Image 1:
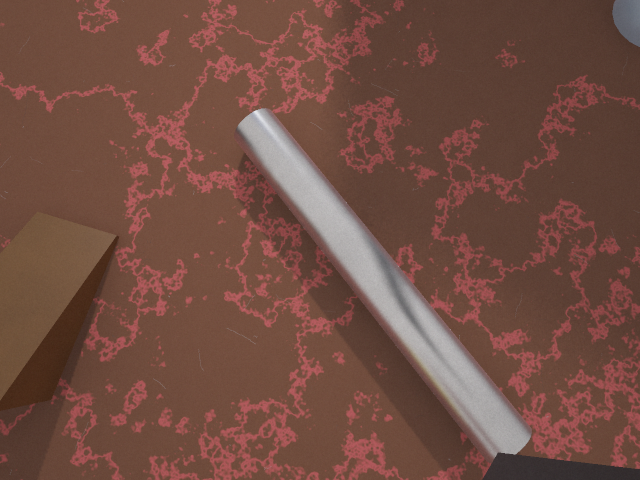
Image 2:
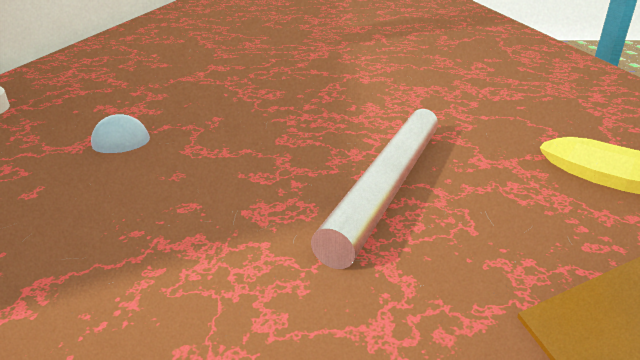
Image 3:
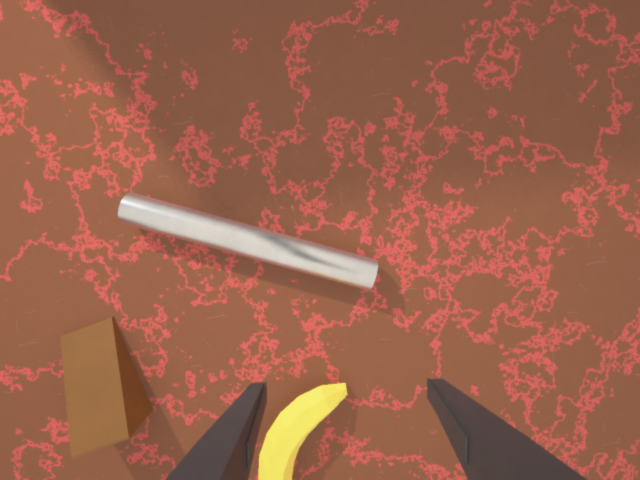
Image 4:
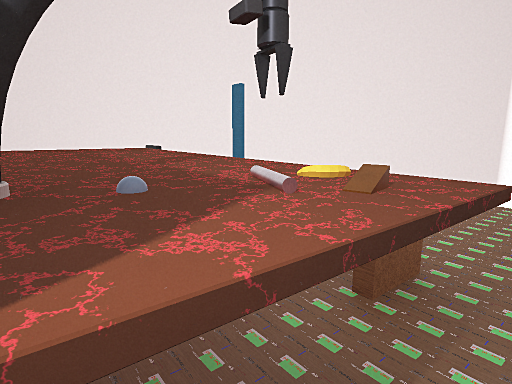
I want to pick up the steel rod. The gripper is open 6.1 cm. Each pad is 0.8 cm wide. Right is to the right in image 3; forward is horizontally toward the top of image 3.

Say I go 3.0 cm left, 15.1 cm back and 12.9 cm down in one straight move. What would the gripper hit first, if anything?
Nothing
